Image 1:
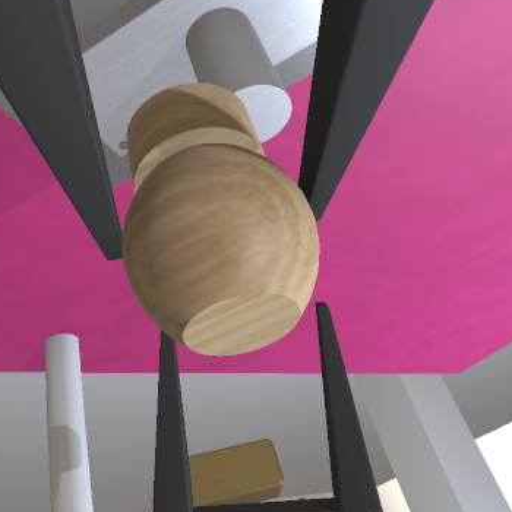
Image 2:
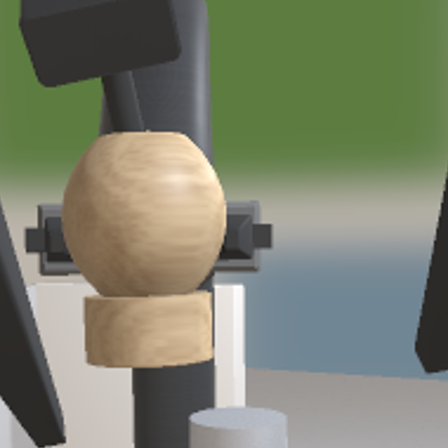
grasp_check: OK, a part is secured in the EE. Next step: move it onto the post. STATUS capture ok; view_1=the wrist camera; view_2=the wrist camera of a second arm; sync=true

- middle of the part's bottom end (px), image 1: (188,133)
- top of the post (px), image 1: (252,117)
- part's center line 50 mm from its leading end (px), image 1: (229,282)
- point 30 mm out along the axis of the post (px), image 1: (281,186)
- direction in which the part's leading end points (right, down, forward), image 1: [-0.17, -0.71, 0.68]
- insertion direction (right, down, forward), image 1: [-0.19, -0.73, 0.66]
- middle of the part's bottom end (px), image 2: (149,359)
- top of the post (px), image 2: (238,417)
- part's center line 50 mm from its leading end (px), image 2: (143,179)
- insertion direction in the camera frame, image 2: [0.02, 0.99, 0.10]
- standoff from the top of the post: 14.3 mm
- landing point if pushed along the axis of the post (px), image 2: (150,409)
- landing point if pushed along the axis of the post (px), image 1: (178,101)
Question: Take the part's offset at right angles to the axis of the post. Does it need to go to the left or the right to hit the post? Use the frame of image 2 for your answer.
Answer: right
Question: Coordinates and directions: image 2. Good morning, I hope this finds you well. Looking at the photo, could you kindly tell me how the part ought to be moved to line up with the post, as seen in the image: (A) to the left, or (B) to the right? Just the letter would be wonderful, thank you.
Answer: B
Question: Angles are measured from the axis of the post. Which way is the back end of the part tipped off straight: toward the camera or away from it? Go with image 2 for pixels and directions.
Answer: The back end is tipped away from the camera.
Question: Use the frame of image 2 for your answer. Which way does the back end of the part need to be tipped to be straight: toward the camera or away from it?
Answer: The back end needs to be tipped toward the camera.
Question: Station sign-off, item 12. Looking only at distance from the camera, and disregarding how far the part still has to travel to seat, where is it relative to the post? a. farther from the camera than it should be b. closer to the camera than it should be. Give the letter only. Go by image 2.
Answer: a
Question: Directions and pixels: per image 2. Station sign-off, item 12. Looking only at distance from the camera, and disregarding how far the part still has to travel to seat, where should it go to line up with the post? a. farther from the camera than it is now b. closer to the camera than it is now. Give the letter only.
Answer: b
